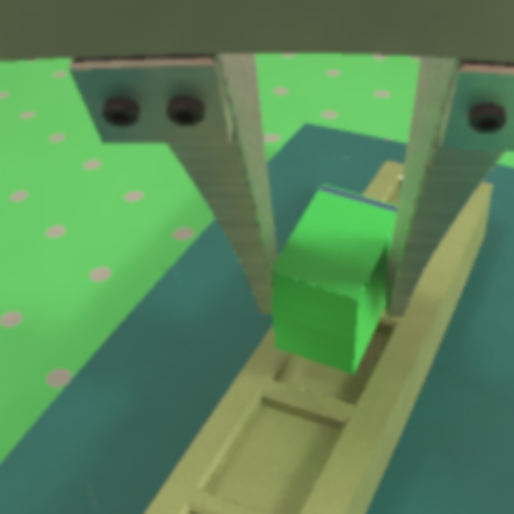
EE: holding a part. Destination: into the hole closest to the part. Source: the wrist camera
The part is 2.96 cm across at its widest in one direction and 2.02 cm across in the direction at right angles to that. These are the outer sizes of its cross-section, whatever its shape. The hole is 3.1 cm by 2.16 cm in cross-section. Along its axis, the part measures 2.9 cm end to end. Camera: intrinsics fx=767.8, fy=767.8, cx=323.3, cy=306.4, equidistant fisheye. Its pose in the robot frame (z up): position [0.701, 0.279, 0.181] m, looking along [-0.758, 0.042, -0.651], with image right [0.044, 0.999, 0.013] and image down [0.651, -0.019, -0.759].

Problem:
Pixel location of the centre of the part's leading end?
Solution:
(336, 316)

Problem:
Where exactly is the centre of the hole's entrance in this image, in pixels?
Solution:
(335, 348)

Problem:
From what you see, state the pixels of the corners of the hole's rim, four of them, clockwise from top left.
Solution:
(319, 302), (393, 322), (353, 401), (271, 376)

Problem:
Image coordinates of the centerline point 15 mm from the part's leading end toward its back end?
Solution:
(337, 277)

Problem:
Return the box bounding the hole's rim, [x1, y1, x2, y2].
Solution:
[271, 302, 393, 401]

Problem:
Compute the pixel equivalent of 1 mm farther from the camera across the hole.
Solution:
2.7

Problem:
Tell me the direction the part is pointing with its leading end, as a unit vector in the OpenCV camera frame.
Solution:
[-0.01, 0.62, 0.79]

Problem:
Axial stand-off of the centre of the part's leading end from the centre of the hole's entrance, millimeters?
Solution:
11.0 mm

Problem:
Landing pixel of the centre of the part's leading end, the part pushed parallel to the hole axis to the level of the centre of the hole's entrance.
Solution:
(335, 348)

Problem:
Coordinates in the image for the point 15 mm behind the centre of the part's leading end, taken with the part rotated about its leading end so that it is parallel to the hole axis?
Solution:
(338, 268)

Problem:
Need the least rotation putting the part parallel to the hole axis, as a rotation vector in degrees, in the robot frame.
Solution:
[-1, -11, 0]

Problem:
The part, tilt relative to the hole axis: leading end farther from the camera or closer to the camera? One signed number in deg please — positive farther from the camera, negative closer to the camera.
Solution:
11

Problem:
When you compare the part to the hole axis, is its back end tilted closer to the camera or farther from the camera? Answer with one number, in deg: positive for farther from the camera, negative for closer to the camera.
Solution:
-11

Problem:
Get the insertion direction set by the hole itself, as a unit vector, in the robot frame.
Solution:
[0.00, 0.00, -1.00]

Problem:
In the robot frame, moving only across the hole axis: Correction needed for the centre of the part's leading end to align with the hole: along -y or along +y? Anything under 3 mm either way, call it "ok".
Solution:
ok

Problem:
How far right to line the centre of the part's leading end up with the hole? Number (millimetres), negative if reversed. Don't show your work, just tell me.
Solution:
-0.1

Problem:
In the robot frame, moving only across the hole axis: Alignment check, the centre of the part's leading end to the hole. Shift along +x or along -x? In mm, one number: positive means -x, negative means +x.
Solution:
-0.3

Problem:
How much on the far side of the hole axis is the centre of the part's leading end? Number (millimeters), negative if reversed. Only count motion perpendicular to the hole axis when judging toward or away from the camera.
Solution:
0.3

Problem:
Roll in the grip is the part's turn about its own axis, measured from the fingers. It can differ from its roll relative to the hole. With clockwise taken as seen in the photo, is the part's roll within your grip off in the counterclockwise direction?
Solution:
No

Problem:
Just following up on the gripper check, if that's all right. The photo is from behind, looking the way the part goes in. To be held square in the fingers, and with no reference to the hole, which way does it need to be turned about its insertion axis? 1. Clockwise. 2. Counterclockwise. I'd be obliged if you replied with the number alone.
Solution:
2

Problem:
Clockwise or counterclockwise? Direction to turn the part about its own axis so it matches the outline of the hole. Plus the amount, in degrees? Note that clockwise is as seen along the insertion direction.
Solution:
0°

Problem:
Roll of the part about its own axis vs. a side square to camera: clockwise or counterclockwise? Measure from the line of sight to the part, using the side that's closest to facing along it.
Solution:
Clockwise
